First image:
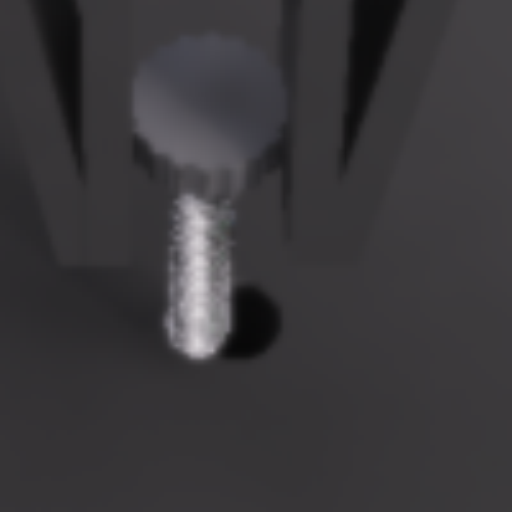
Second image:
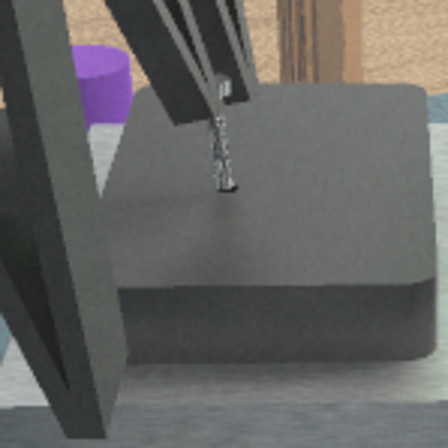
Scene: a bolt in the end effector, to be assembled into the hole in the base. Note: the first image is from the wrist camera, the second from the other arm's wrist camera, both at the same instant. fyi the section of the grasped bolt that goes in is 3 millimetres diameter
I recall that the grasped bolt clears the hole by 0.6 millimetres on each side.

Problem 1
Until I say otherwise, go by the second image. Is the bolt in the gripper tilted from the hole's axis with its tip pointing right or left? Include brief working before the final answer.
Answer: Tip at (225, 186)
10 mm back along its center line: (218, 136)
If it were straight, that would be at (222, 137)
The difference has a component of 3.7 px left
At about 5.48 px/mm, that's 3.7 / 5.48 = 0.7 mm
Its tail end leans asin(0.7 / 10) = 4° that way, so its tip points right
Answer: right
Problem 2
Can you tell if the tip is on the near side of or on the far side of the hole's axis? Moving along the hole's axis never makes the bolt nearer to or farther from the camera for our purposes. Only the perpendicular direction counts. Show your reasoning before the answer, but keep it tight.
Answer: The second image: tip at (225, 186), hole at (227, 187)
The first image: tip at (196, 331), hole at (236, 319)
Let g be the gap along the axis, d the offset away from the second image's camera, and s the offset to the right in the second image
s ≈ -0.4 mm
In the second image it looks 0.2 mm out along the axis: 0.91 g + 0.41 d = 0.2
In the first image it looks -1.9 mm across the axis (right is positive): 0.69 d + 0.72 s = -1.9
Solving: g = 1.3 mm, d = -2.3 mm
Answer: near side
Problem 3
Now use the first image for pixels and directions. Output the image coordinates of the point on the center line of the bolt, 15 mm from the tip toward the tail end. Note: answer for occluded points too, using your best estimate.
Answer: (205, 170)
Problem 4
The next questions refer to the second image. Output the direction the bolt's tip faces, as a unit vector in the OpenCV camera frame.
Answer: [0.06, 0.88, 0.47]
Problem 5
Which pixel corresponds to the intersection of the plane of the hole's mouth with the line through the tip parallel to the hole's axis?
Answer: (225, 193)
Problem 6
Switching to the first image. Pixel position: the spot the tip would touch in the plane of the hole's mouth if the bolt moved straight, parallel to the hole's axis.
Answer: (196, 342)
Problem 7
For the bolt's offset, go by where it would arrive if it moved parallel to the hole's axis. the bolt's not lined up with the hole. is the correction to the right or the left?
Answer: to the right
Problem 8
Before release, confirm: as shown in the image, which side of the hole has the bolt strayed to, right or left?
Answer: Left
